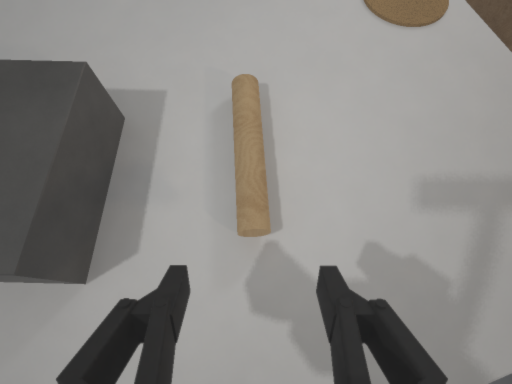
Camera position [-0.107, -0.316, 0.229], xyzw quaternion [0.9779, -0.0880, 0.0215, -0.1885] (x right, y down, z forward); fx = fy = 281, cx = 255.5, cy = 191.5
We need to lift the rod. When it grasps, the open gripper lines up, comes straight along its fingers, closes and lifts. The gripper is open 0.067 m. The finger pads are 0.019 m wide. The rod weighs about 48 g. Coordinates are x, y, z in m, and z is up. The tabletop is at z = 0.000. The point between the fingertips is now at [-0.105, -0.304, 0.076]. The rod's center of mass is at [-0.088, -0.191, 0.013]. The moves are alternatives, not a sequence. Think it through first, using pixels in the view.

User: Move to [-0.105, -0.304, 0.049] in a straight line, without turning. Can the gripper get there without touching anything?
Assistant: Path of the gripper's tip: [253, 279] to [253, 282]
Height above the table: 0.076 m to 0.049 m
Nothing is in the way.
Answer: Yes.

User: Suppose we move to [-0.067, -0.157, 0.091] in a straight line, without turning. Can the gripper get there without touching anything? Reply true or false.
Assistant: Path of the gripper's tip: [253, 279] to [270, 43]
Height above the table: 0.076 m to 0.091 m
Nothing is in the way.
Answer: true

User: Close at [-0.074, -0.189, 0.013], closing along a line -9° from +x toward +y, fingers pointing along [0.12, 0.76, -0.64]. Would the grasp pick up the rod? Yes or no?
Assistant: Open fingertips: [226, 147] and [302, 145]
Their height above the table: 0.013 m
Way in: clear.
The fingers overlap it by 0.031 m from their tips.
Width at the pads: 0.025 m
Once gripped, the pads press on it head-on.
Weight: about 48 g
Center of mass: [249, 150]
The pads can hold that.
Answer: Yes
